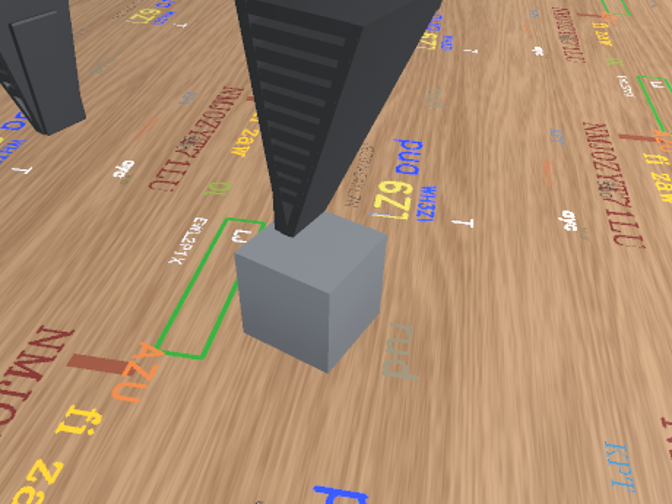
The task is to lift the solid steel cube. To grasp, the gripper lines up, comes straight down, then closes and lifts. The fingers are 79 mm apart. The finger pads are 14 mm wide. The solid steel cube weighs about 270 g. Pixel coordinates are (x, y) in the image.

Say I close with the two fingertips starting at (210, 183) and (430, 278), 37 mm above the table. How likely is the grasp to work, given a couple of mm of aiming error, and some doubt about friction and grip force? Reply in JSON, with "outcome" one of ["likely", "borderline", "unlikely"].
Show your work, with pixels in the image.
Way in: clear.
Between the pads: nothing. They close 5 mm short of it.
Answer: {"outcome": "unlikely"}
